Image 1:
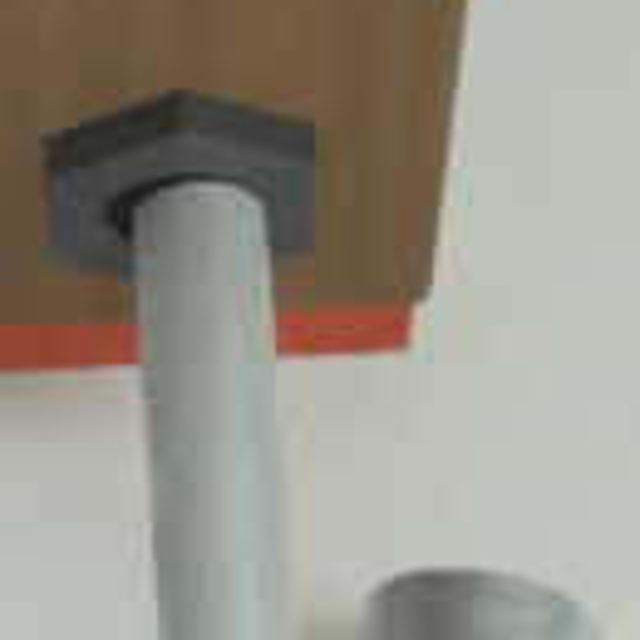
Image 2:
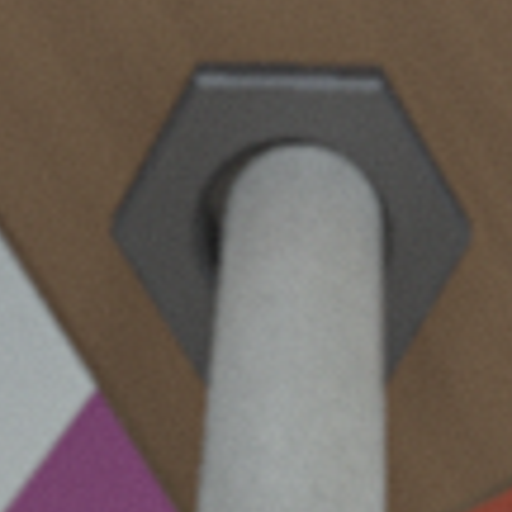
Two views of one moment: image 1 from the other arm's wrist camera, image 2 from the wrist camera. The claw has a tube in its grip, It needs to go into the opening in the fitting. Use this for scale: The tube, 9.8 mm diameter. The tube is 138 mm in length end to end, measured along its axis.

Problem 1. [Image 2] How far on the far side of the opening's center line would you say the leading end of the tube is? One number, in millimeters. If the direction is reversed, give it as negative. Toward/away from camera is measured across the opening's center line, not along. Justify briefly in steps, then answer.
Image 2: tip at [303, 222], opening at [291, 238]
Image 1: tip at [198, 217], opening at [182, 219]
Let g be the gap along the axis, d the offset away from image 2's camera, and s the offset to the right in image 2
s ≈ 0.7 mm
In image 2 it looks -1.0 mm out along the axis: 0.28 g + 0.96 d = -1.0
In image 1 it looks -0.1 mm out along the axis: 0.86 g + 0.42 d + 0.3 s = -0.1
Solving: g = 0.2 mm, d = -1.1 mm
Final answer: -1.1
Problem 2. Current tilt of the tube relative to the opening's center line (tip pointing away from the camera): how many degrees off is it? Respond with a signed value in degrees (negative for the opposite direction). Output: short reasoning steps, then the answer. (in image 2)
Tip at [303, 222]
50 mm back along its center line: [292, 486]
If it were straight, that would be at [292, 486]
The difference has a component of 0.0 px further from the camera
At about 17.7 px/mm, that's 0.0 / 17.7 = 0.0 mm
Its tail end leans asin(0.0 / 50) = 0° that way
Final answer: 0
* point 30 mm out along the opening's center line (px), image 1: [207, 581]
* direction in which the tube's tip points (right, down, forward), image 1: [-0.05, -0.90, 0.43]
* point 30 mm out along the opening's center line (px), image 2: [284, 386]
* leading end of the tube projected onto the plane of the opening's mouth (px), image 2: [303, 222]
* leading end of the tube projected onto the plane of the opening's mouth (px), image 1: [198, 215]
